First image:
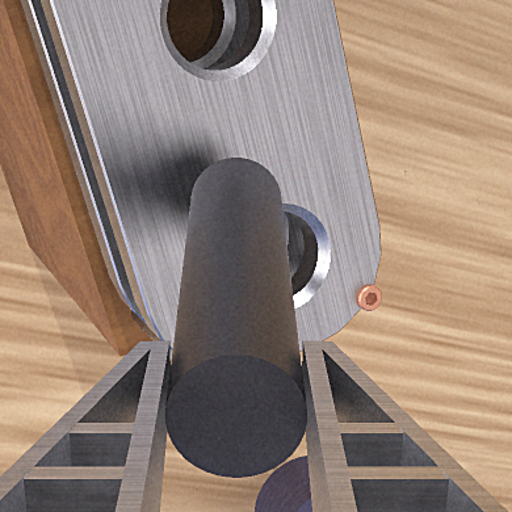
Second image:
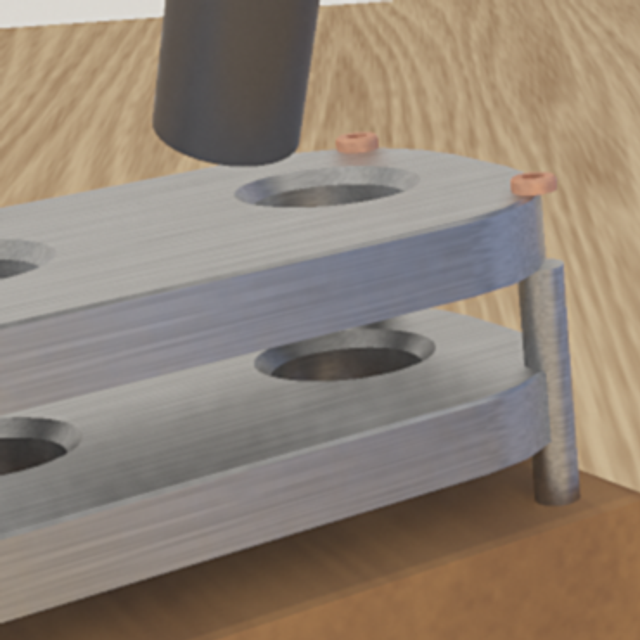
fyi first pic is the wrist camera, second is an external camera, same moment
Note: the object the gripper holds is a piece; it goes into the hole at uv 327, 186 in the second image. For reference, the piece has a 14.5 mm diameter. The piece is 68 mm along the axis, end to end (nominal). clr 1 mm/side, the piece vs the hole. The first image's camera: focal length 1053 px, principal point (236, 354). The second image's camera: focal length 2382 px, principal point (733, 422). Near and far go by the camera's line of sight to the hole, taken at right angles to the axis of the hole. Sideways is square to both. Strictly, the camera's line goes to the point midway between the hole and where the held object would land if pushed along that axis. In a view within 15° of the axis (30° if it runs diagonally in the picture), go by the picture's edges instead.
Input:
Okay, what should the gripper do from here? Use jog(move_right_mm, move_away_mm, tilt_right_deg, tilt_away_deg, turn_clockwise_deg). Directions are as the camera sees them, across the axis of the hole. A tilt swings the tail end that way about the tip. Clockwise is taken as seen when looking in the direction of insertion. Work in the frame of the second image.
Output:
jog(9.6, 14.3, -12, 18, 0)
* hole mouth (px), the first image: (279, 259)
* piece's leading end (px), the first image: (236, 201)
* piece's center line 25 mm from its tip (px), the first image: (236, 259)
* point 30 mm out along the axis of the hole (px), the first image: (356, 304)
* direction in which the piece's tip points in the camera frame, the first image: [0.00, -0.45, 0.89]
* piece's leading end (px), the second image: (226, 130)
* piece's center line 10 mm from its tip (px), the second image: (238, 39)
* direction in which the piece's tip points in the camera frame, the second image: [-0.23, 0.81, 0.54]
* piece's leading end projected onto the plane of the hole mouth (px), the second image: (237, 224)
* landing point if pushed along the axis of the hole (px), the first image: (216, 191)
